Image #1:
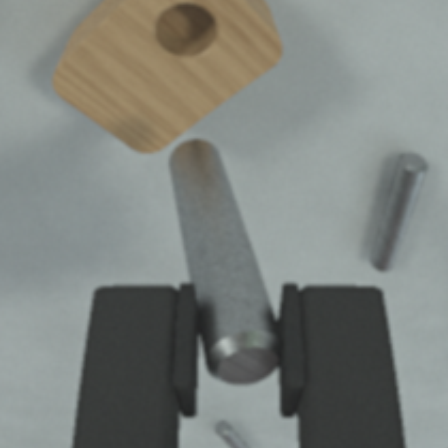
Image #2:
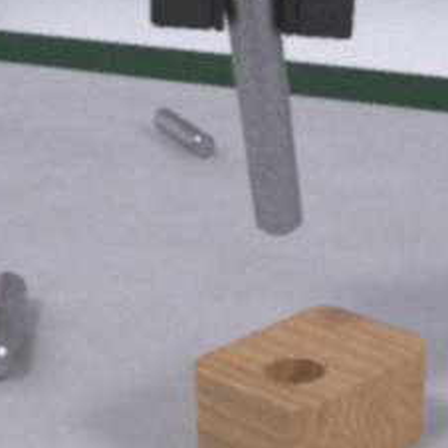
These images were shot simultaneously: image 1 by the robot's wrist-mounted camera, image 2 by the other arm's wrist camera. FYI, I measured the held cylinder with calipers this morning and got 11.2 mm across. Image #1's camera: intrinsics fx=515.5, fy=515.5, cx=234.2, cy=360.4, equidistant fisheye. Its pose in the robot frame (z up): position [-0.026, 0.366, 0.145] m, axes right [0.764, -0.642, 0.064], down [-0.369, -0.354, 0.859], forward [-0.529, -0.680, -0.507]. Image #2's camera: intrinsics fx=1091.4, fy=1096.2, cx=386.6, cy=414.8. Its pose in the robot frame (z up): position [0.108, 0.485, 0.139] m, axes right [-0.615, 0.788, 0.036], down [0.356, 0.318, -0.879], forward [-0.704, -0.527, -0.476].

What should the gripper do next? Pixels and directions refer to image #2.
Tilt the held cylinder's back end 6° to the right and 9° away from the viewer, pivoting on its tip. Move the held cylinder 3 mm to the right and 18 mm toward the viewer. Then slide it straight in.
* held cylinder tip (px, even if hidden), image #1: (194, 158)
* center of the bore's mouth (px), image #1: (185, 31)
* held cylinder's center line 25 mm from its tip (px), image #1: (211, 225)
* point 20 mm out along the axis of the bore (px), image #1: (184, 68)
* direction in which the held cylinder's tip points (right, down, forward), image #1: [-0.18, -0.77, 0.61]
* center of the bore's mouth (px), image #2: (294, 368)
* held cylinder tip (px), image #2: (280, 227)
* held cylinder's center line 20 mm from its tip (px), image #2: (269, 146)
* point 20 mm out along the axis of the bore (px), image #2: (294, 287)
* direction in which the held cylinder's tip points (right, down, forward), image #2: [0.06, 0.79, 0.61]
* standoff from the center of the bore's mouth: 28 mm
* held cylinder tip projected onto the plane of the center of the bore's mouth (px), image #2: (281, 336)
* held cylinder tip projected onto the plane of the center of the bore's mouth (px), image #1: (193, 95)
